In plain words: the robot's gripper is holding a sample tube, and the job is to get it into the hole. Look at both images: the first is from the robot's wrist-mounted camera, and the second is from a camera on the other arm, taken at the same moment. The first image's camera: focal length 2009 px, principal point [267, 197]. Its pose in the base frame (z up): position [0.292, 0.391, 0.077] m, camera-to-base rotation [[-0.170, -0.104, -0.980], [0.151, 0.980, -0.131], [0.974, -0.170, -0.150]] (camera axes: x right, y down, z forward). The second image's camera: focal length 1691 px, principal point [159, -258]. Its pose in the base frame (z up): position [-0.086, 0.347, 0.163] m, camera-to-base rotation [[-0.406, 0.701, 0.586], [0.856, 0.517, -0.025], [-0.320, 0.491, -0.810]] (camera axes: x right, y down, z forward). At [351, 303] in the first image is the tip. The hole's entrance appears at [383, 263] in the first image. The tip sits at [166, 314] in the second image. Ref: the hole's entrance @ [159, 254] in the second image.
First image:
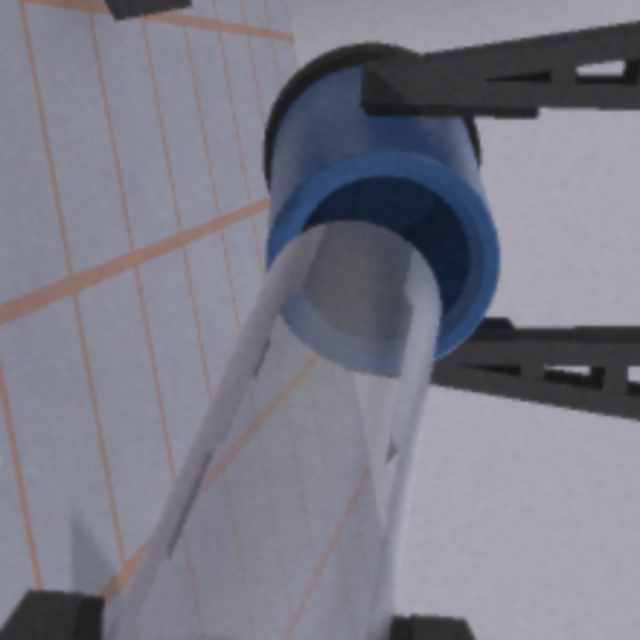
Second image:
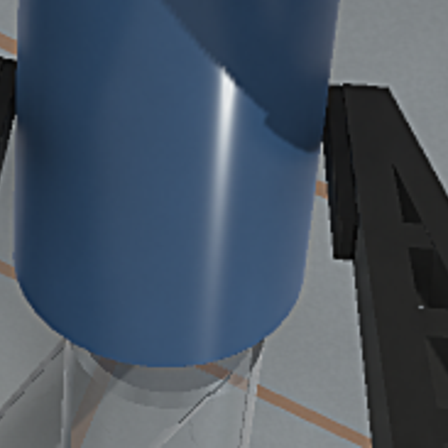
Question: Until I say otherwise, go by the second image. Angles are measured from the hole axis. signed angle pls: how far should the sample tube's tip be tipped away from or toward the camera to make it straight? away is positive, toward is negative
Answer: +6°

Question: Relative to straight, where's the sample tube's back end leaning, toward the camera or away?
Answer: It's leaning away from the camera.

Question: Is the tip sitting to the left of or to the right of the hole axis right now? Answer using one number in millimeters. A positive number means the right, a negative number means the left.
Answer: +1

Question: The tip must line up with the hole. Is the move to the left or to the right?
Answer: Left

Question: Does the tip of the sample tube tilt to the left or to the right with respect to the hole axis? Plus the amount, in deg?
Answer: 1° right

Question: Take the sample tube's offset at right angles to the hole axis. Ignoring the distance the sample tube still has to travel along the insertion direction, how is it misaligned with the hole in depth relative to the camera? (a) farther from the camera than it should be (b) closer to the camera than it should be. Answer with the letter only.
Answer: a

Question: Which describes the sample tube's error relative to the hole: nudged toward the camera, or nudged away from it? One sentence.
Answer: It's nudged away from the camera.
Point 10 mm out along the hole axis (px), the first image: [386, 290]
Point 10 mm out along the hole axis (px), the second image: [153, 328]
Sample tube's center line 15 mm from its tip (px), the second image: [158, 401]
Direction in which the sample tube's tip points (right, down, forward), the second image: [0.06, -0.83, -0.56]
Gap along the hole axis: 12 mm
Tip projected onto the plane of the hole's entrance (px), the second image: [173, 226]
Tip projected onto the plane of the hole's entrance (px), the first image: [349, 271]
